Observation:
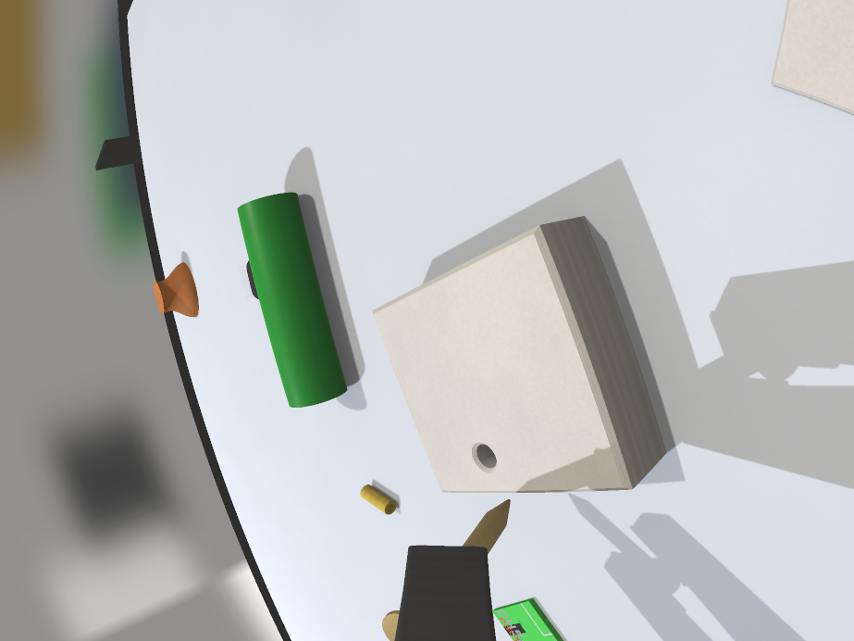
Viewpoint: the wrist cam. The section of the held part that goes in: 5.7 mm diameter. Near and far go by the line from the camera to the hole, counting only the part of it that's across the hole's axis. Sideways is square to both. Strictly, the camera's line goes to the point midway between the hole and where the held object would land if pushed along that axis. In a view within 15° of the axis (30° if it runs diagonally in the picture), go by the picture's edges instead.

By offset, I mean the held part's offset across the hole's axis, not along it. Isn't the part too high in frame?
No

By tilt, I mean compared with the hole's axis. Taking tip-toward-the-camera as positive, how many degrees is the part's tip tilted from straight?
-14 degrees

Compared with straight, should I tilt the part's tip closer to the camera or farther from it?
Closer to the camera.

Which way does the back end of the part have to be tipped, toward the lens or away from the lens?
Away from the lens

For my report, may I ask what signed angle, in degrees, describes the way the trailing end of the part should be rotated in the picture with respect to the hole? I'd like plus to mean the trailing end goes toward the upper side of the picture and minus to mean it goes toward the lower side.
+12°

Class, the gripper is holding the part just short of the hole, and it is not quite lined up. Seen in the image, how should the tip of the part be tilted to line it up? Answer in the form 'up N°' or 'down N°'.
down 12°
